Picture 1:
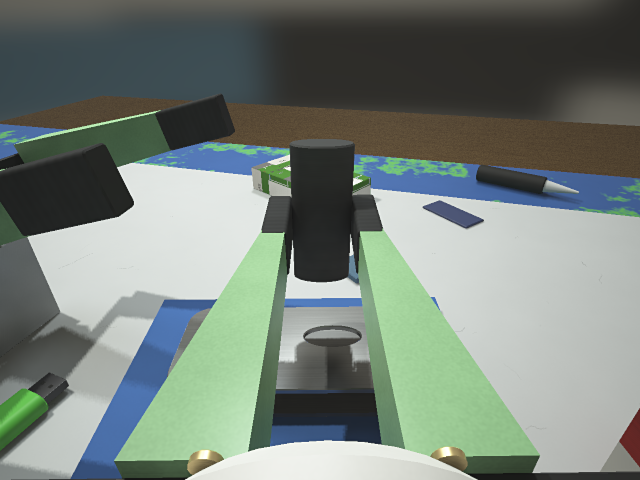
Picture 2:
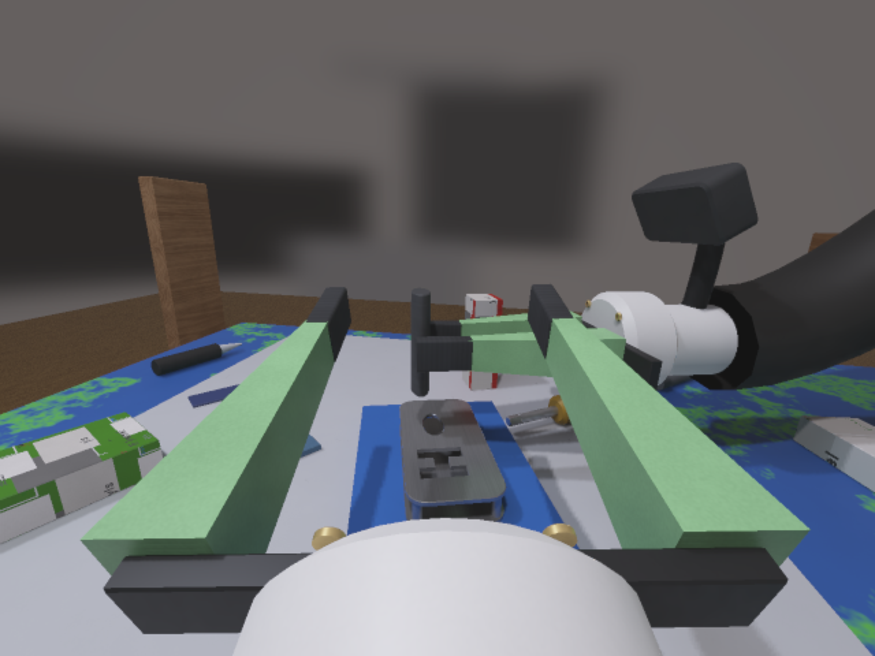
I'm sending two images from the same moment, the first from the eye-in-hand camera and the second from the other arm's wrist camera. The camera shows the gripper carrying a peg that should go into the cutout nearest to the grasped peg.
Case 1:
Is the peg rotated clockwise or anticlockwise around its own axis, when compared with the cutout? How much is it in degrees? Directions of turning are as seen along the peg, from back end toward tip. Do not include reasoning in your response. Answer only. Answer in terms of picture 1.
0°

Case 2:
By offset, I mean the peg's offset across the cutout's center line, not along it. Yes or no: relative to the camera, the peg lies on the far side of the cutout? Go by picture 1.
Yes

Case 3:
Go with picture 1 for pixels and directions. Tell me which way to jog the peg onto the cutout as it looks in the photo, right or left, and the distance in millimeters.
Right, 5 millimeters
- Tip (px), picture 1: (321, 275)
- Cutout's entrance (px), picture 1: (332, 335)
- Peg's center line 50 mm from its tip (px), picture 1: (322, 171)
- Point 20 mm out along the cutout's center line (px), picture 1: (332, 302)
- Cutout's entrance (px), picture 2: (433, 423)
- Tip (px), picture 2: (419, 389)
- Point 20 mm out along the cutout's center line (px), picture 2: (433, 396)
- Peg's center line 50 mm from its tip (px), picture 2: (420, 310)
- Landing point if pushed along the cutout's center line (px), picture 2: (419, 428)
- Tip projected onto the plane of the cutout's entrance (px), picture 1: (321, 321)
